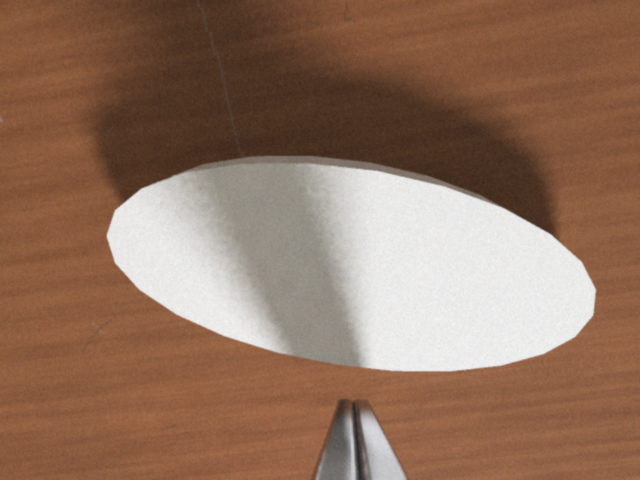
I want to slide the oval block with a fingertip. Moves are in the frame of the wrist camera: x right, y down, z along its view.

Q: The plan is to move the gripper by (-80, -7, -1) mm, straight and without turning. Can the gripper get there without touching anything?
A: Yes.

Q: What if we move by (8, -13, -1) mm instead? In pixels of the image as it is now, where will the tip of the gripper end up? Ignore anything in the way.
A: (375, 375)

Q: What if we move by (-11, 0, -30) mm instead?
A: (321, 457)

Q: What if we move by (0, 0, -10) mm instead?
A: (355, 424)
